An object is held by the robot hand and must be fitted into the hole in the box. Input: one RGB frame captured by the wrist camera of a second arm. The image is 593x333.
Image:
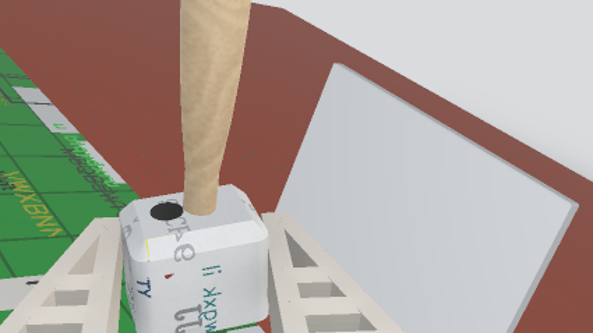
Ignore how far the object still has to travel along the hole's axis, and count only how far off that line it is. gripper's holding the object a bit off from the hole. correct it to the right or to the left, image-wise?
to the left

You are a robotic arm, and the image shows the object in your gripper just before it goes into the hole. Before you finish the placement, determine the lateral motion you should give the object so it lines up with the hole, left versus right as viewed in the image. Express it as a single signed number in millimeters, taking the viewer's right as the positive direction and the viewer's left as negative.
-4.5 mm

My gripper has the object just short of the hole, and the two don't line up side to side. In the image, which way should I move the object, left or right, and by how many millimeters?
Left, 4.5 mm

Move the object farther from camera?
Yes

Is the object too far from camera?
No

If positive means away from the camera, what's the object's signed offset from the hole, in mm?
-8.6 mm

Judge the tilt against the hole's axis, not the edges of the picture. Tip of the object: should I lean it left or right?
Right.

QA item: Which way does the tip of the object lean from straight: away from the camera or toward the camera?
The tip leans 4° toward the camera.

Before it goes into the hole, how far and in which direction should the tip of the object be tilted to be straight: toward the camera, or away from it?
4° away from the camera

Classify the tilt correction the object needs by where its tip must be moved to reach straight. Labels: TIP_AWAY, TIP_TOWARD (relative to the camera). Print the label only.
TIP_AWAY
